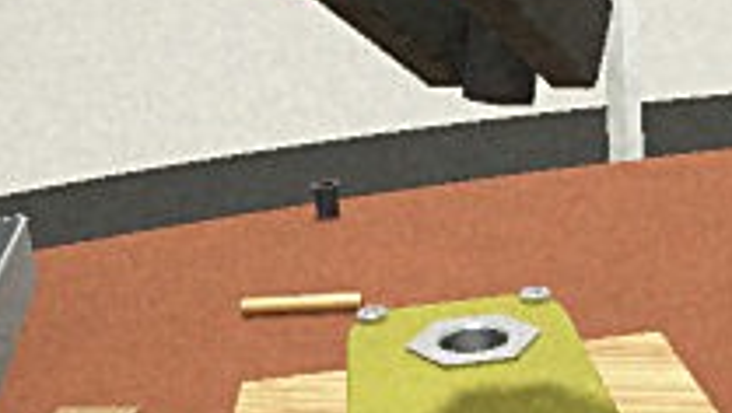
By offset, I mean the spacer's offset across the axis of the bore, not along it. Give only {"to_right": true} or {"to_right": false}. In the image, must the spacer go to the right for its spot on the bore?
{"to_right": false}
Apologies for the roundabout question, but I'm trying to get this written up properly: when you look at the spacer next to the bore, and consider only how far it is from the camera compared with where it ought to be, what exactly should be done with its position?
Move it farther from the camera
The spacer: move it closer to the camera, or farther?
Farther
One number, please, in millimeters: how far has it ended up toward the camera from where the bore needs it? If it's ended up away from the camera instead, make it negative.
+5.7 mm
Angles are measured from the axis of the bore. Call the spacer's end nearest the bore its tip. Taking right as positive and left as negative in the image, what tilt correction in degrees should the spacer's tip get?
11°
